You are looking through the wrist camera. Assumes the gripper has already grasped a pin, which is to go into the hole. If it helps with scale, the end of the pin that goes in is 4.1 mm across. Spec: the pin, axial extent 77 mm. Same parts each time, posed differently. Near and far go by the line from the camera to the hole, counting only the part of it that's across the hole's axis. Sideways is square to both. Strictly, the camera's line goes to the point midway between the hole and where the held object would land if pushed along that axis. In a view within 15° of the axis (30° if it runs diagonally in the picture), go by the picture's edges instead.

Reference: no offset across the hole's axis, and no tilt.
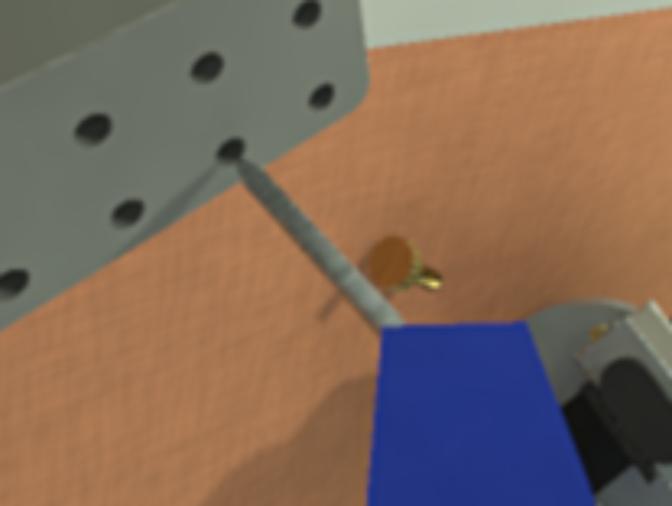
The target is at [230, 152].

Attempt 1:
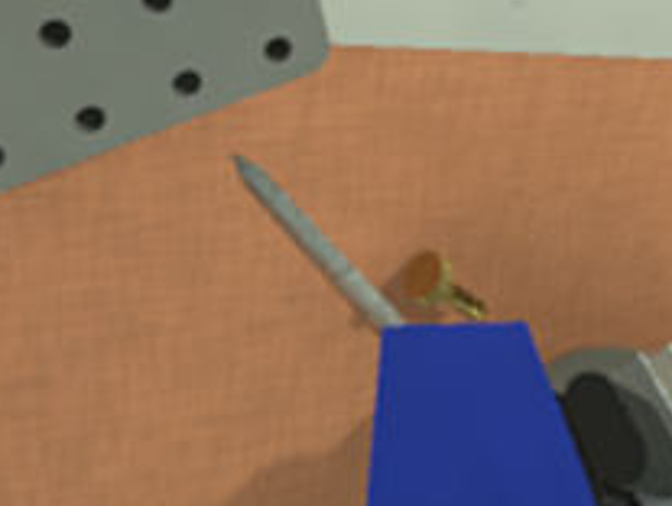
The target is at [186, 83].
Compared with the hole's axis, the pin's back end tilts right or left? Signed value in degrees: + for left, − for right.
-14
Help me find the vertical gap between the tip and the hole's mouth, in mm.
28.4 mm

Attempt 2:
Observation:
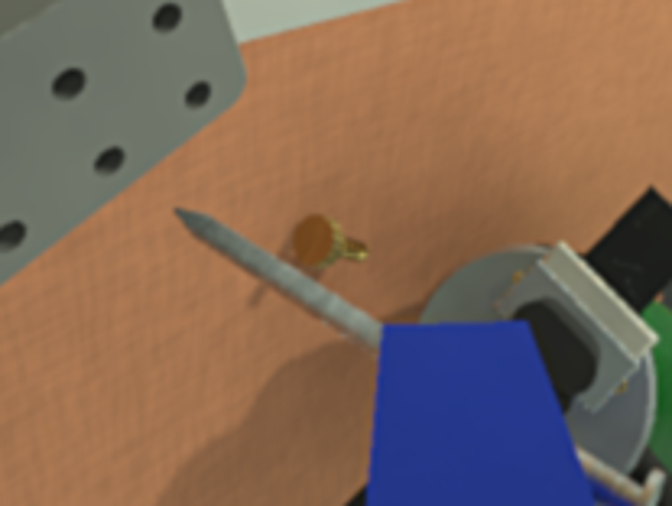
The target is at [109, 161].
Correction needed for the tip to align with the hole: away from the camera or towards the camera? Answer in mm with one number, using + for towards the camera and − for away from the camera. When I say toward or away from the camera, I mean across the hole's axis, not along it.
0.4
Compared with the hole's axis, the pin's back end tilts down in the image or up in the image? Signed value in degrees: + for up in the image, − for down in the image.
7
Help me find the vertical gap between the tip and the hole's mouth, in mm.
17.3 mm

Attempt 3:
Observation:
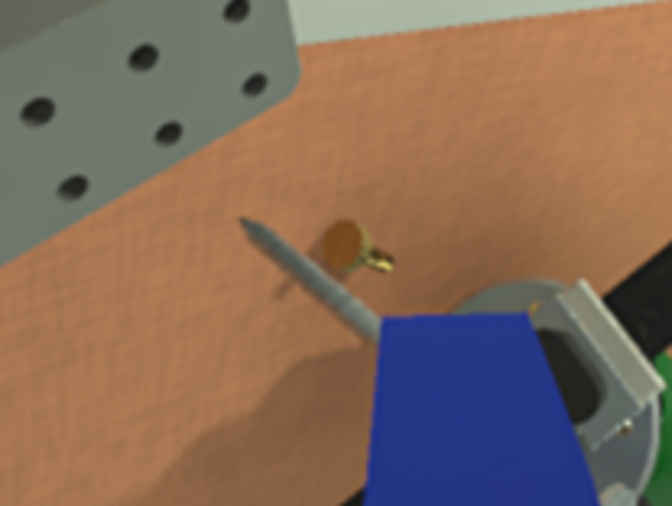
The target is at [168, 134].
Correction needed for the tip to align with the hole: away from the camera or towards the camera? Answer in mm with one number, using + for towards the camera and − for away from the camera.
5.3
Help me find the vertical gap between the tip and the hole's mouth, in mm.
21.6 mm

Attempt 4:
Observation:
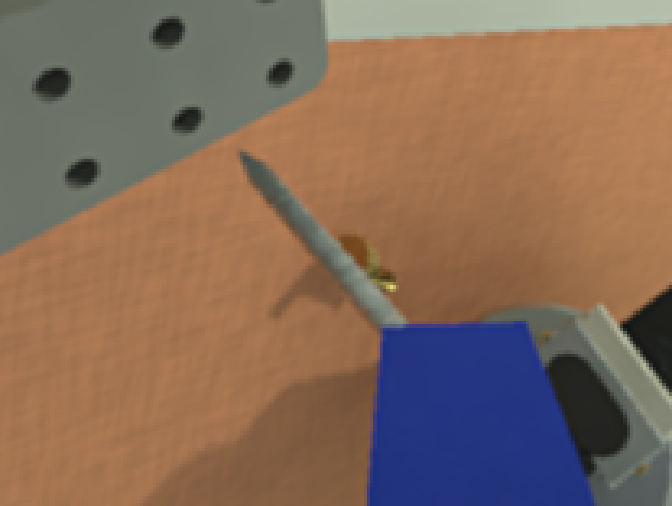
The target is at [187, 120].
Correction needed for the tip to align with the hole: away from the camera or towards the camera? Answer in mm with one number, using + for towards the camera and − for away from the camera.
3.8
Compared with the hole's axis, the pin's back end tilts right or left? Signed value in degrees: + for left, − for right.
1
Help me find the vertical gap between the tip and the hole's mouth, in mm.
10.0 mm

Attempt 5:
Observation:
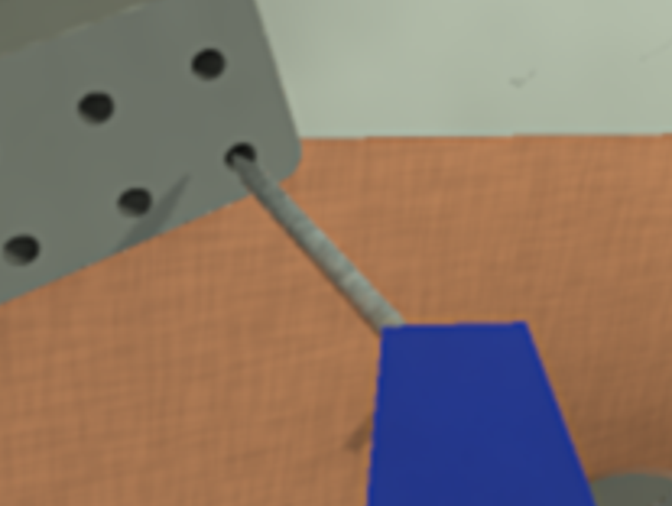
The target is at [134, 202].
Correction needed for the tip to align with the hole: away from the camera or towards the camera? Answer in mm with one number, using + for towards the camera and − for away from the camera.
-4.3
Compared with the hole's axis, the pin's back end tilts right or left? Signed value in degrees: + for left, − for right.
-13
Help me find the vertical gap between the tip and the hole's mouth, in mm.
5.2 mm

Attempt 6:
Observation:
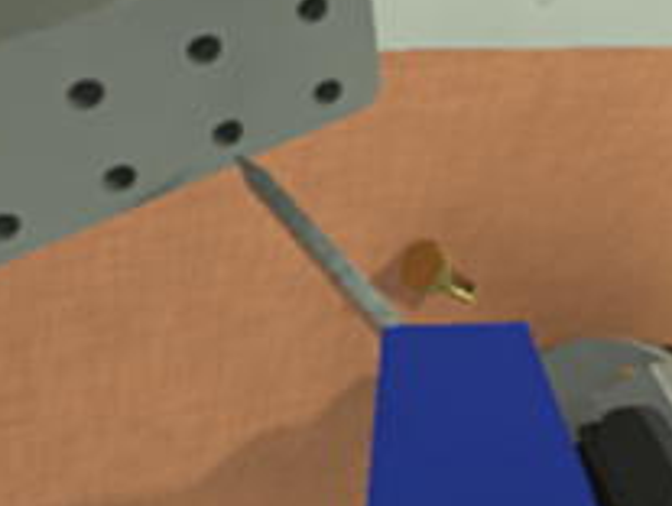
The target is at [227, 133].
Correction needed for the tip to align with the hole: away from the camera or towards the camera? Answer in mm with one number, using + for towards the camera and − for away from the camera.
1.1
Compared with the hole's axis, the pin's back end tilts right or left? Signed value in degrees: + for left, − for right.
-11
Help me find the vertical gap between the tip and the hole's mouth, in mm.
4.8 mm

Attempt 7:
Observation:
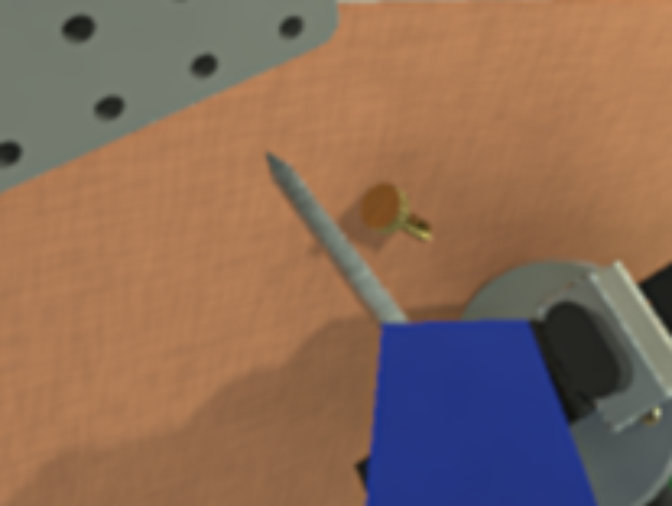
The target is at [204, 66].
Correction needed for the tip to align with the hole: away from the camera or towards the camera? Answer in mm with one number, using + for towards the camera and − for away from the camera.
2.5
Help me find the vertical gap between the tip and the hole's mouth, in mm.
25.3 mm
